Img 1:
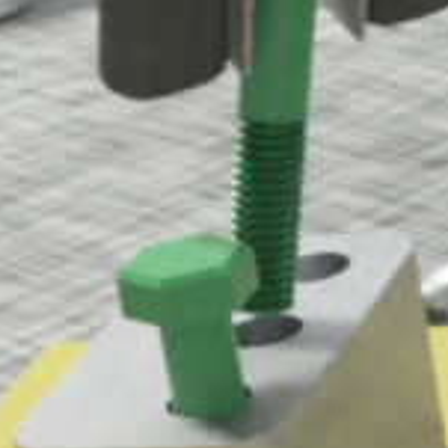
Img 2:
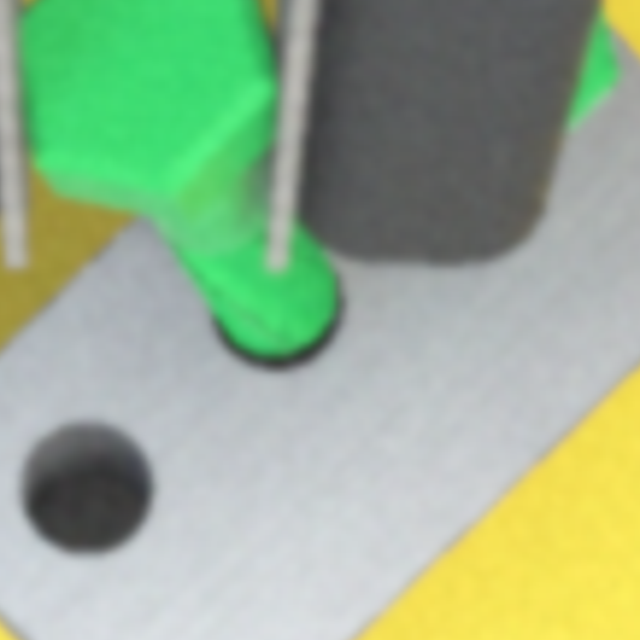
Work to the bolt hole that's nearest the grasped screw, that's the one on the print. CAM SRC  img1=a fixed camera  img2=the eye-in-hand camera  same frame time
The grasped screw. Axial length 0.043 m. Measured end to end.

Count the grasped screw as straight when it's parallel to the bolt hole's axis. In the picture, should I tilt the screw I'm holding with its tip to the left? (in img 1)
No
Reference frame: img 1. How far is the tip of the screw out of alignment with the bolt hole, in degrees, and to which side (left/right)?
13 degrees, left
